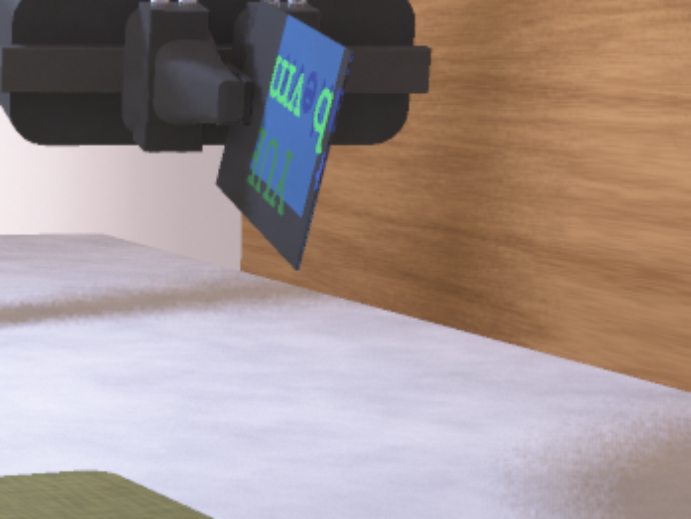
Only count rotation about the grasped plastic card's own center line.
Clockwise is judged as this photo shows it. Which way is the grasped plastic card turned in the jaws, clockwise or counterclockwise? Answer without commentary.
Clockwise
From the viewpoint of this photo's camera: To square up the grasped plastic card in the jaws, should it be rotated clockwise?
No
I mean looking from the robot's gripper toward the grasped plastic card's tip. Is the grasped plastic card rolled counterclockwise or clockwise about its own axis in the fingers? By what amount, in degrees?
11 deg counterclockwise
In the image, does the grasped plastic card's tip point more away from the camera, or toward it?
Toward
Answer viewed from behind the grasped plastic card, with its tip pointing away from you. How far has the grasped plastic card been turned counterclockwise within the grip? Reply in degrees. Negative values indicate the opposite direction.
+11
